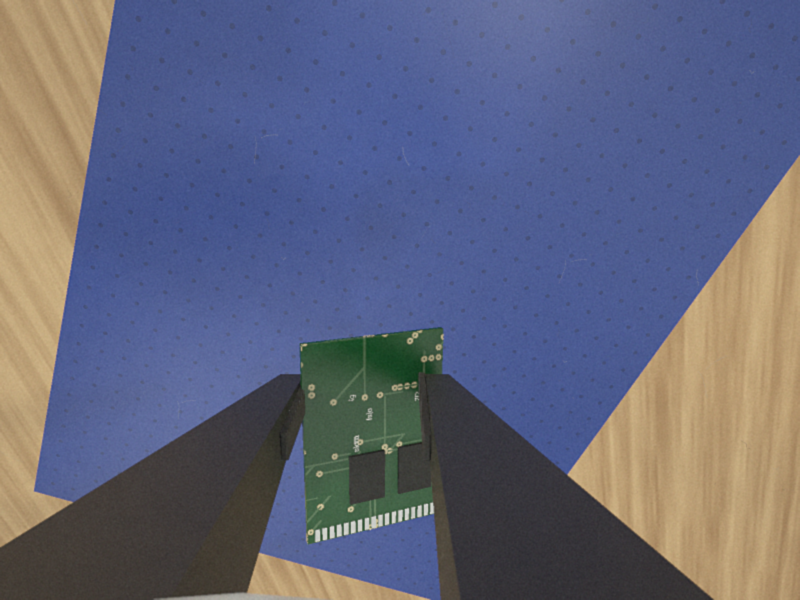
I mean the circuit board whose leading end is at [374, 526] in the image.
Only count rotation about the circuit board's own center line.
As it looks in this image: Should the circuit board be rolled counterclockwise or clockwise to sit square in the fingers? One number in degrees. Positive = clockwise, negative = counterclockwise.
22

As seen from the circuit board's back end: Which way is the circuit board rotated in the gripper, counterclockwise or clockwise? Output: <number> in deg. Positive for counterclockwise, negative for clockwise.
22
